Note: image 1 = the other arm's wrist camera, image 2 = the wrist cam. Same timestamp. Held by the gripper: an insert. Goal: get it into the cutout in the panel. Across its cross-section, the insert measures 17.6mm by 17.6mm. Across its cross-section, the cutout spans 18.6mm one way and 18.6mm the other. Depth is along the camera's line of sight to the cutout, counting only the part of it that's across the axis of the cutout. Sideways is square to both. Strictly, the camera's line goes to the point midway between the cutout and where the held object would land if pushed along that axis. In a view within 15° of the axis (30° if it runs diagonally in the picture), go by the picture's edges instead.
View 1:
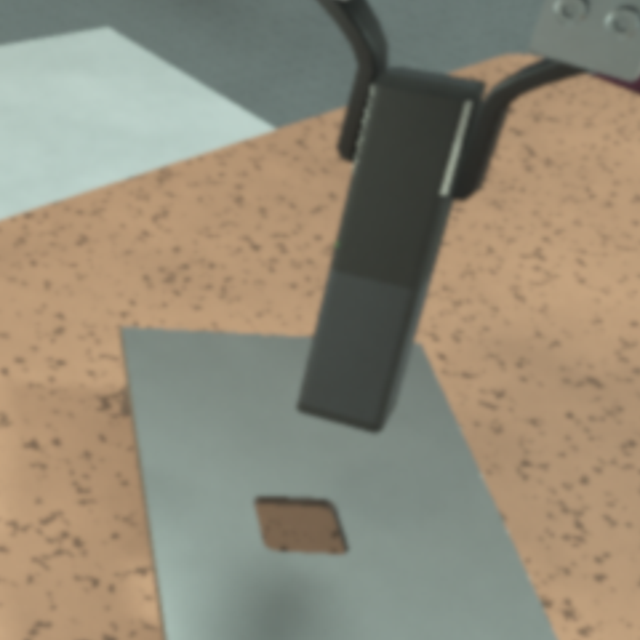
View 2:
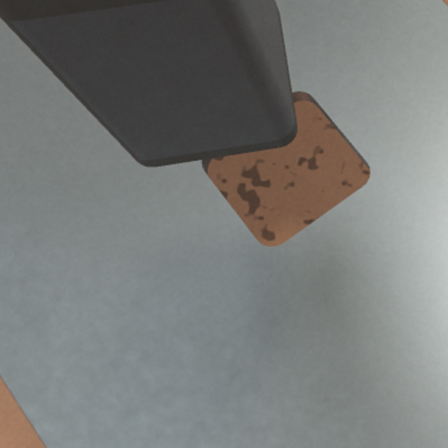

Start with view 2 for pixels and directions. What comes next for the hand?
Tilt the insert's back end 8° away from the camera, pivoting on its bottom. Roll it 28° counterclockwise, as seen from its back end. Move the insert 2.9 mm right and 3.9 mm away from the camera. Then push it straight in.

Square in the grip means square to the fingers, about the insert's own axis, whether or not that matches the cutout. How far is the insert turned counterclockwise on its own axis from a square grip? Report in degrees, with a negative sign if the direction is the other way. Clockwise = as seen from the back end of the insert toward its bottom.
11

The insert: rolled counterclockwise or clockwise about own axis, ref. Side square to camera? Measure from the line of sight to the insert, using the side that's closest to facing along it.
Clockwise

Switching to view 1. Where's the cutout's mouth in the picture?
(300, 524)

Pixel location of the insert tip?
(346, 405)

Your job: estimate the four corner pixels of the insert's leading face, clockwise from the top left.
(315, 378), (398, 400), (379, 435), (293, 411)

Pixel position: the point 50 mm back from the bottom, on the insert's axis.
(407, 169)

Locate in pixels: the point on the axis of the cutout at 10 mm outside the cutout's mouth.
(311, 489)

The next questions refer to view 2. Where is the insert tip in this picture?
(207, 81)

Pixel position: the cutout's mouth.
(285, 166)

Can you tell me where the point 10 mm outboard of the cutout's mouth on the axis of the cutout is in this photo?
(265, 131)

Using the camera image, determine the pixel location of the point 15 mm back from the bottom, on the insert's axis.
(164, 10)

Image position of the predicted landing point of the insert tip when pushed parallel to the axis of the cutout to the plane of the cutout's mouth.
(280, 198)

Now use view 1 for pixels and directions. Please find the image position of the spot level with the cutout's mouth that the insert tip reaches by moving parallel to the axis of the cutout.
(312, 514)

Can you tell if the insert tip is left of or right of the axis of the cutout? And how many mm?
Right, 1.8 mm

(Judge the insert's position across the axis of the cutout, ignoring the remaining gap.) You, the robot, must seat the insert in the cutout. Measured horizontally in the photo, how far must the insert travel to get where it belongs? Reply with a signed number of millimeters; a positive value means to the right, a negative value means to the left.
-1.8 mm

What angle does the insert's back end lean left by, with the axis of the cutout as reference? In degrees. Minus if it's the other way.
2

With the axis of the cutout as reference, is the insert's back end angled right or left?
Left
